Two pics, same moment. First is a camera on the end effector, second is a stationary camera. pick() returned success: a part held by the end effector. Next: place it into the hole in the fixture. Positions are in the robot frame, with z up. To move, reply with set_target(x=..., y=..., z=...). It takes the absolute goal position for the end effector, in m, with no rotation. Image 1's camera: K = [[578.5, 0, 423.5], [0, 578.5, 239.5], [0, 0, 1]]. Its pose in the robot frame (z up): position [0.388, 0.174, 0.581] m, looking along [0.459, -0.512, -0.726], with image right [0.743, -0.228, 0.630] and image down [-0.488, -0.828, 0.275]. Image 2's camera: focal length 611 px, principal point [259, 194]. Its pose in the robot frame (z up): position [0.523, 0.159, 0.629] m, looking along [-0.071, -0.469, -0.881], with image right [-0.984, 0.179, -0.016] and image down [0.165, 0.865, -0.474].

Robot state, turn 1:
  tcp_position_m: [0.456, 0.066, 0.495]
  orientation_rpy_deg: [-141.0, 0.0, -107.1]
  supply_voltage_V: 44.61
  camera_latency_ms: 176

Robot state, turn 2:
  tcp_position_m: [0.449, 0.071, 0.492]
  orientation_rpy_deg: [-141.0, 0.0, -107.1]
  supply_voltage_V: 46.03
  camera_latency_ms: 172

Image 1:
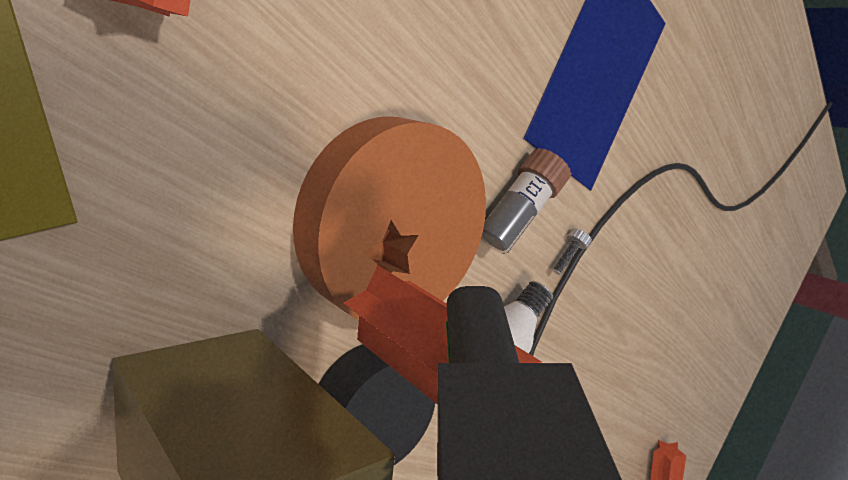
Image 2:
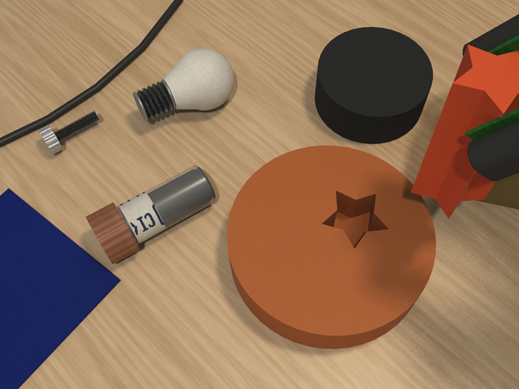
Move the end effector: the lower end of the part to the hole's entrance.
set_target(x=0.474, y=0.063, z=0.463)

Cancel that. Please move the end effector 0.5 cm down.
set_target(x=0.449, y=0.071, z=0.487)

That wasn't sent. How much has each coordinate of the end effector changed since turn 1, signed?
[-0.007, 0.005, -0.003]
